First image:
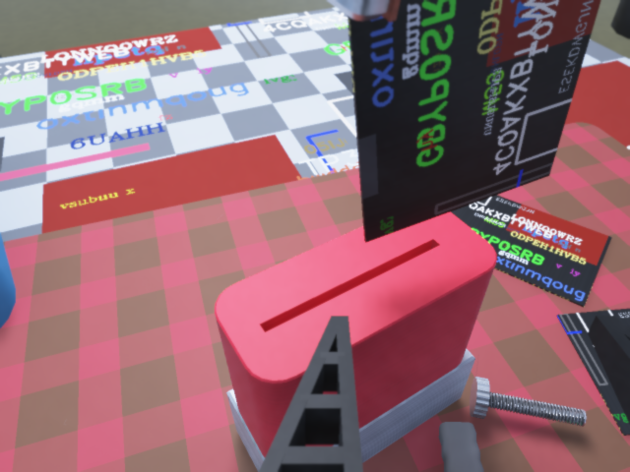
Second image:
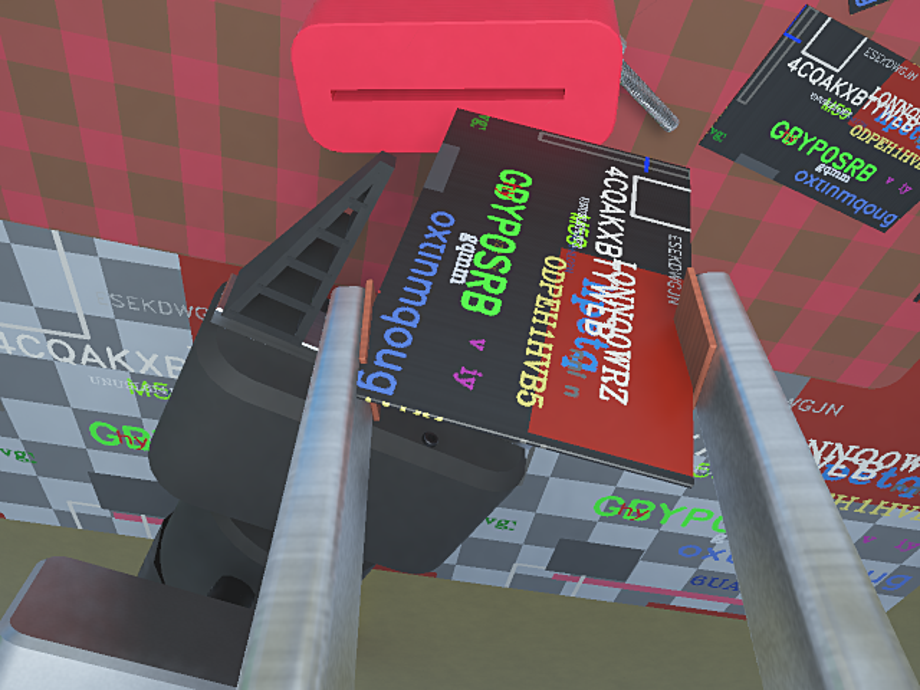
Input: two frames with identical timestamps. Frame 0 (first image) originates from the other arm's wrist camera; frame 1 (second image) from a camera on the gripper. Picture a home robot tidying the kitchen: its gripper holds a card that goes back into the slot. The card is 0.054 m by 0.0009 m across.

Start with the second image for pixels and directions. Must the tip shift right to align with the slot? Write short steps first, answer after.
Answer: Tip at [572, 139], slot at [446, 94]
Gap along the axis ≈ 14.5 mm
Pushed straight in, it lands at [570, 107]
Its miss has a component of 125.0 px right
Scale that way ≈ 4.19 px/mm
Offset = 125.0 / 4.19 = 29.8 mm
So: no

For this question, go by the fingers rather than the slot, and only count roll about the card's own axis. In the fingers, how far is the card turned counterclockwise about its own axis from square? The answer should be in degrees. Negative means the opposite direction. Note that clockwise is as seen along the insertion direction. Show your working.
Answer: Across its tip, its midline runs from [463, 110] to [683, 167]
Square in the fingers, that would run from [461, 131] to [690, 146]
So it's rolled about 12° clockwise
So: -12

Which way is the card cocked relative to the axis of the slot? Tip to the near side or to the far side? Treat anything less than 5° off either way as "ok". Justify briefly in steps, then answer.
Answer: If it were straight, the card would be seen about 30° from end-on
It's seen about 30° from end-on
Its back end leans 30 - 30 = 0°
So: ok

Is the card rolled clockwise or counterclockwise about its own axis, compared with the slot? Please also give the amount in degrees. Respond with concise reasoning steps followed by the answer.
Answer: Across its tip, its midline runs from [463, 110] to [683, 167]
Matched to the slot, that would run from [461, 131] to [690, 146]
So it's rolled about 12° clockwise
So: clockwise, 12°

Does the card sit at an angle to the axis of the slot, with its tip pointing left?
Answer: no

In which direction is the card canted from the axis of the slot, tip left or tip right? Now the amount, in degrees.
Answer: right, 8°

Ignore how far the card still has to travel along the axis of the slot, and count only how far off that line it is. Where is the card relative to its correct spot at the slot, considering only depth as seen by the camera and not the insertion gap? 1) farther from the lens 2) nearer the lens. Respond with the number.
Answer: 1

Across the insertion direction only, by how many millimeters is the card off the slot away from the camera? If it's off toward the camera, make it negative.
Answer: +1.9 mm
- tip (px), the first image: [459, 207]
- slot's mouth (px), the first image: [356, 281]
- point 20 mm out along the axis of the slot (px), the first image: [360, 225]
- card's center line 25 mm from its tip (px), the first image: [469, 128]
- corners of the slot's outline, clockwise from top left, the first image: [259, 324], [433, 238], [440, 244], [265, 332]
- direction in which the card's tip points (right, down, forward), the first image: [0.12, 0.67, 0.73]
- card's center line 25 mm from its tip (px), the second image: [560, 202]
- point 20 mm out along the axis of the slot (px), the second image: [438, 137]
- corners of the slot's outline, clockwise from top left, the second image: [330, 89], [564, 88], [564, 99], [332, 101]
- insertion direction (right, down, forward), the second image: [0.07, -0.71, 0.70]
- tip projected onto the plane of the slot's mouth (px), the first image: [449, 246]
